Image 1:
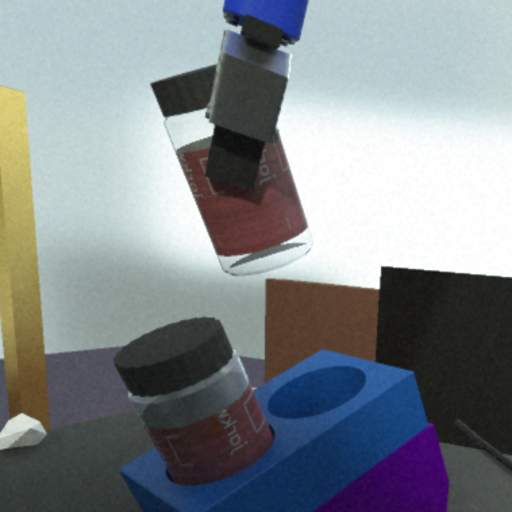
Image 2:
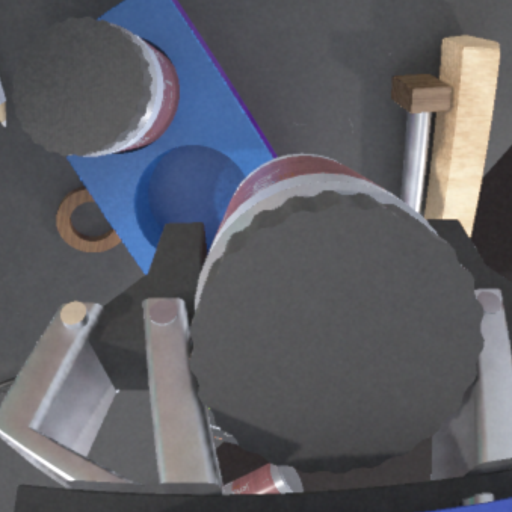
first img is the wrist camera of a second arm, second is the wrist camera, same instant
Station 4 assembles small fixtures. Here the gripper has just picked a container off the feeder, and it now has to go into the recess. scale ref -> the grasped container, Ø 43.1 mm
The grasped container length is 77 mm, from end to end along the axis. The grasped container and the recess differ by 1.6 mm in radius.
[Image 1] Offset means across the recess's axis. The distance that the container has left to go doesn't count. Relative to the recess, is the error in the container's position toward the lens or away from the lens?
Away from the lens
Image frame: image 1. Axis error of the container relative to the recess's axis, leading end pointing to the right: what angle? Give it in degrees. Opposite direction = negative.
0
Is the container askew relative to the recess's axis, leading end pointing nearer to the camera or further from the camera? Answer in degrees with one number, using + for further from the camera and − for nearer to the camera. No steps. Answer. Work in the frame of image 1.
1
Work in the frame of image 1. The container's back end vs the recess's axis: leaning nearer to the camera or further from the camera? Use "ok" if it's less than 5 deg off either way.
ok
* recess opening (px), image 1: [316, 390]
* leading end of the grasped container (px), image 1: [269, 258]
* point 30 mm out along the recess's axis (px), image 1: [294, 330]
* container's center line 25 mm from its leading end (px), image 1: [249, 203]
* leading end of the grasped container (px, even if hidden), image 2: [302, 230]
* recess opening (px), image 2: [192, 204]
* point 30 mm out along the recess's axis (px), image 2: [181, 220]
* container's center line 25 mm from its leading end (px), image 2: [309, 253]
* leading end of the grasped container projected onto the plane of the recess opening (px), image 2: [289, 201]
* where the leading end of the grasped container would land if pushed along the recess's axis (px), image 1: [307, 360]
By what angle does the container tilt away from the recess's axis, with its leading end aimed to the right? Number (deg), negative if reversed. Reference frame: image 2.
1
